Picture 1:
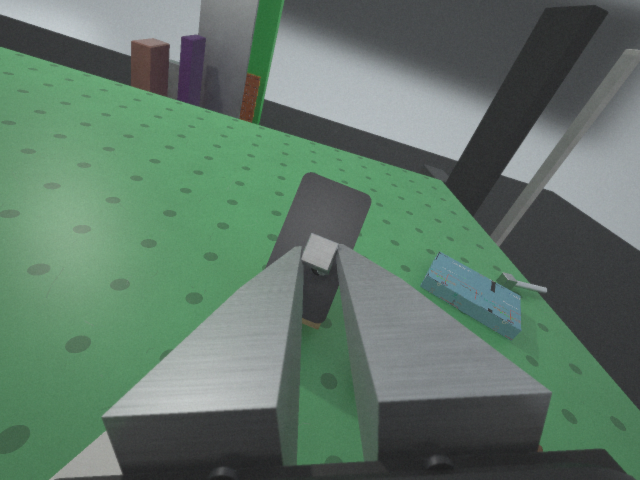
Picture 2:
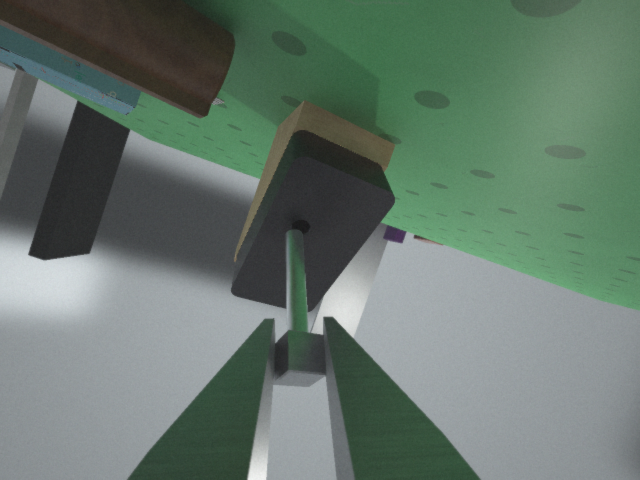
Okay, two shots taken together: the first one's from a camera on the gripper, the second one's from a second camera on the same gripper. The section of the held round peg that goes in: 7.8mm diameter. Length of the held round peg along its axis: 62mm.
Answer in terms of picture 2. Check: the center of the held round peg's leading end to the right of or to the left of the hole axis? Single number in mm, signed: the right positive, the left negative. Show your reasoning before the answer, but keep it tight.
Tip at (294, 235), hole at (300, 227)
Gap along the axis ≈ 5.5 mm
Pushed straight in, it lands at (294, 227)
Its miss has a component of 6.7 px to the left
Scale that way ≈ 2.18 px/mm
Offset = 6.7 / 2.18 = 3.1 mm
So: -3.1
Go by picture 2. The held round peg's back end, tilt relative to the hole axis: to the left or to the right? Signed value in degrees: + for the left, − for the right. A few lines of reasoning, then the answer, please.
Tip at (294, 235)
50 mm back along its center line: (298, 344)
If it were straight, that would be at (295, 333)
The difference has a component of 2.7 px to the right
At about 2.97 px/mm, that's 2.7 / 2.97 = 0.9 mm
Its back end leans asin(0.9 / 50) = 1° that way, so its tip points to the left
So: -1
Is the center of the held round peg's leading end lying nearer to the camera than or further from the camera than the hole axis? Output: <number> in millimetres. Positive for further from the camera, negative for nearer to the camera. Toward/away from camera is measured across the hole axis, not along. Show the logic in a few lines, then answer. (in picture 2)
Tip at (294, 235), hole at (300, 227)
Gap along the axis ≈ 5.5 mm
Pushed straight in, it lands at (294, 227)
Its miss has a component of 0.6 px nearer to the camera
Scale that way ≈ 1.69 px/mm
Offset = 0.6 / 1.69 = 0.4 mm
So: -0.4
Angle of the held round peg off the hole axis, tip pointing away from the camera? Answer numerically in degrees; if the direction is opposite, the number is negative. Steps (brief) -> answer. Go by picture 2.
If it were straight, the held round peg would be seen about 40° from end-on
It's seen about 49° from end-on
Its back end leans 49 - 40 = 9° further from the camera, so its tip points nearer to the camera
So: -9
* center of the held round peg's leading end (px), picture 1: (322, 269)
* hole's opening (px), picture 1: (318, 268)
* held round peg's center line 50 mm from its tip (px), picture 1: (320, 256)
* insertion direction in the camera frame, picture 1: [0.01, 0.06, 1.00]
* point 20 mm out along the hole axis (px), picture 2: (301, 258)
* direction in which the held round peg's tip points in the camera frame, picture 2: [-0.08, -0.77, 0.64]
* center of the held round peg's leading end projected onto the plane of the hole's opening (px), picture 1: (322, 269)
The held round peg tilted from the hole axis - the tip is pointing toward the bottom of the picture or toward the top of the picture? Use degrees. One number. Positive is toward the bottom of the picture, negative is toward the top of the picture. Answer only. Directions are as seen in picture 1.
9
